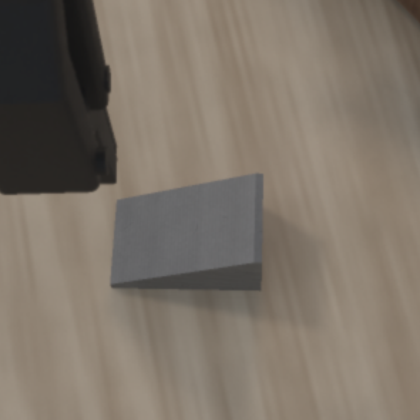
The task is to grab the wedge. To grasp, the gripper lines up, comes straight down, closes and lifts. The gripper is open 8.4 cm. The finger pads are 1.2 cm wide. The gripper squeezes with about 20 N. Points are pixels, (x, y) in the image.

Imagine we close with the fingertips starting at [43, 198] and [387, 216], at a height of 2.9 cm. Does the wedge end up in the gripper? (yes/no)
no
